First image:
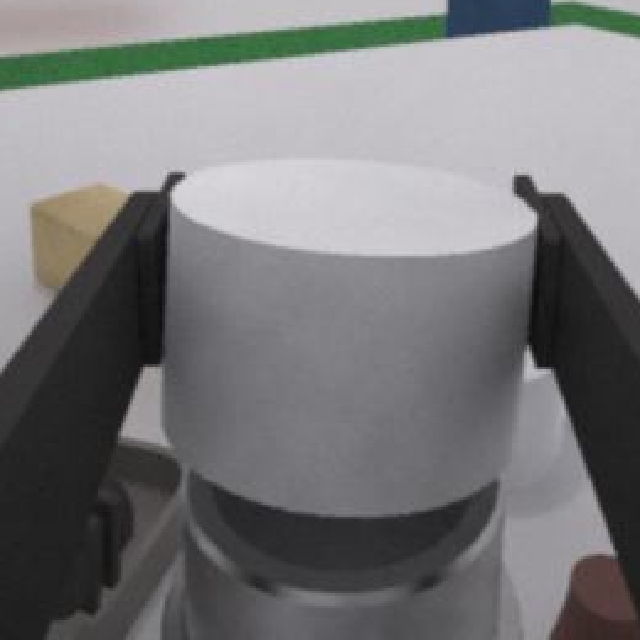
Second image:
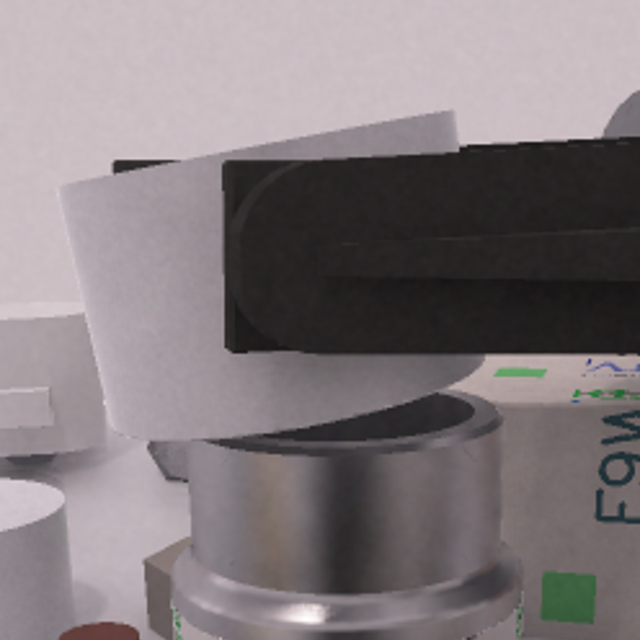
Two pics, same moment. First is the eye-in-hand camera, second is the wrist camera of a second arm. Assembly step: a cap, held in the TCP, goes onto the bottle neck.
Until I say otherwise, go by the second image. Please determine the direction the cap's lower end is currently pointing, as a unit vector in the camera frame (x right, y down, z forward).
[0.18, 0.92, 0.34]

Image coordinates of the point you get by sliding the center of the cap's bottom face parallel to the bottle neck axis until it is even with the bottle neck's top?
x=297, y=417

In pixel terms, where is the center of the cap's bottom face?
x=296, y=389

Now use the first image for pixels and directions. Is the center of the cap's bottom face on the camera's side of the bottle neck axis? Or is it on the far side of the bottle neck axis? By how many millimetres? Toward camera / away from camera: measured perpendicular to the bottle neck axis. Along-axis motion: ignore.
6.6 mm to the far side

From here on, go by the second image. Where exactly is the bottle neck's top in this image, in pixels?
x=343, y=411

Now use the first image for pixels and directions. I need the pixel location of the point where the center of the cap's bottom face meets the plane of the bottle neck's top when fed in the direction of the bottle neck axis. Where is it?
x=340, y=431

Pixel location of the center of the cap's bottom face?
x=340, y=407

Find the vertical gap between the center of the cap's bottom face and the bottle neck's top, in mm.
3.7

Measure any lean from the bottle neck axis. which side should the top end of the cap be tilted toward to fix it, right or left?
left

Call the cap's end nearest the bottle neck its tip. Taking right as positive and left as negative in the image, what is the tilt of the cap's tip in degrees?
-3°

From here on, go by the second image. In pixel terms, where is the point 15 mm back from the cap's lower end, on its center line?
x=275, y=271

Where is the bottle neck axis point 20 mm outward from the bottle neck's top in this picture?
x=340, y=254

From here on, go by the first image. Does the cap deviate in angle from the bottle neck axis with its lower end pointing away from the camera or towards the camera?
towards

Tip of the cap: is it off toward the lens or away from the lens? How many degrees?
Toward the lens, 8°

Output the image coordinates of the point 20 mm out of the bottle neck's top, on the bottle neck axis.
x=344, y=325

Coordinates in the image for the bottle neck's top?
x=343, y=464

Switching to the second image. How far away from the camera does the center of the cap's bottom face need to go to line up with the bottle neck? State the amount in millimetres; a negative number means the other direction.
2.9

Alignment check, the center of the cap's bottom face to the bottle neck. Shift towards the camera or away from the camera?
away

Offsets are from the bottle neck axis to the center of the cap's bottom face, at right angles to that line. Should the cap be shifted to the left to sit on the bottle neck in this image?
No

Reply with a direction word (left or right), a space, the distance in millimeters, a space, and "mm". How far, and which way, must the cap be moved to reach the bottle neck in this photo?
right 6.0 mm
